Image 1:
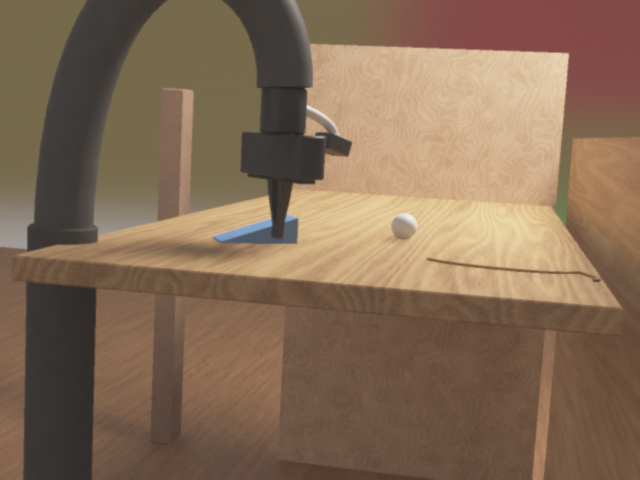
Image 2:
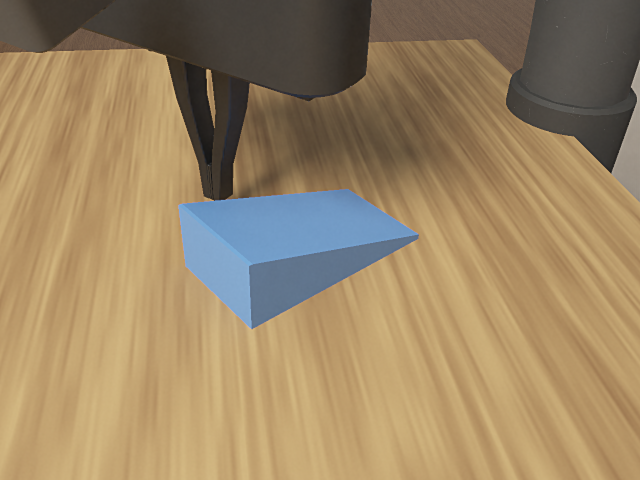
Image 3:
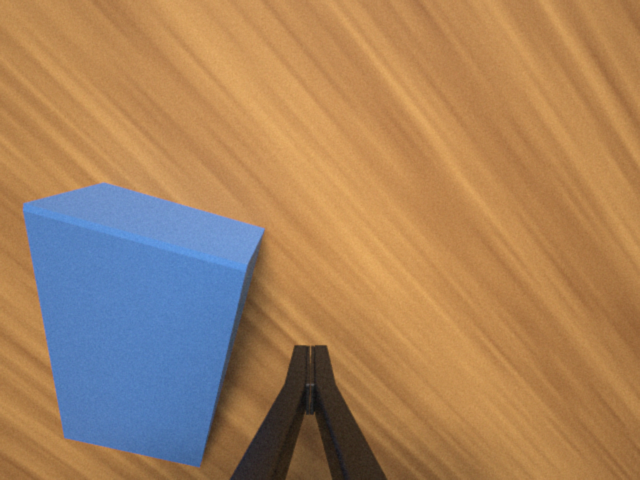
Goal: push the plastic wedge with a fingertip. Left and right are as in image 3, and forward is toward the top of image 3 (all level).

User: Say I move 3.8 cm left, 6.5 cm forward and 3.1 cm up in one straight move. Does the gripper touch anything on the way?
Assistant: Yes

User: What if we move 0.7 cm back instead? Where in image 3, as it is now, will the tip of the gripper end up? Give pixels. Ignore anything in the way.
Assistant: (310, 375)

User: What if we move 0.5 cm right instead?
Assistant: (323, 358)
